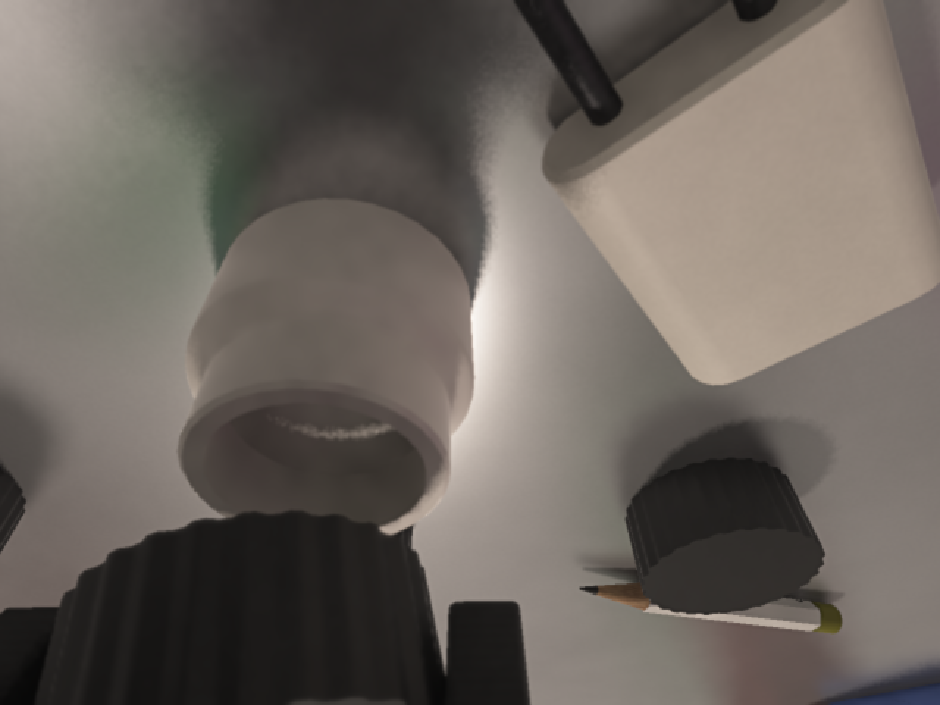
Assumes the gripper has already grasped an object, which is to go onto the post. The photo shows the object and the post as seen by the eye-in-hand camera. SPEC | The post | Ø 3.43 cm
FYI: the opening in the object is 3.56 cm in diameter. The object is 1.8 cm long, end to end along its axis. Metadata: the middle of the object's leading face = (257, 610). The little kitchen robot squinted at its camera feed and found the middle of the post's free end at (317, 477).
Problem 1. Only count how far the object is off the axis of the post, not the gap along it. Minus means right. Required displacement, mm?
-3.8 mm

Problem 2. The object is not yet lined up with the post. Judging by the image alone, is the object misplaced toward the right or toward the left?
Toward the left

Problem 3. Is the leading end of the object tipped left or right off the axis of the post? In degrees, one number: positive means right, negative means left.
-11

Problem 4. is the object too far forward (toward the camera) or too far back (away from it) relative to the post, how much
too far back, 7.4 mm

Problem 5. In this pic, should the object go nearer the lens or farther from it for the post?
Nearer
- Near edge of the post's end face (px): (337, 392)
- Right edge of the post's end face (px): (441, 495)
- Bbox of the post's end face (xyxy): [182, 389, 444, 543]
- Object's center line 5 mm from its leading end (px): (257, 653)
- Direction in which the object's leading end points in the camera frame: [-0.24, -0.66, 0.71]

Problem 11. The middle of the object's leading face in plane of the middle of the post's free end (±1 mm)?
No
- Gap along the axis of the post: 14.4 mm
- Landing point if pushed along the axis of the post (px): (281, 504)
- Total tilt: 12°
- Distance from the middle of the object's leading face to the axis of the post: 8.3 mm
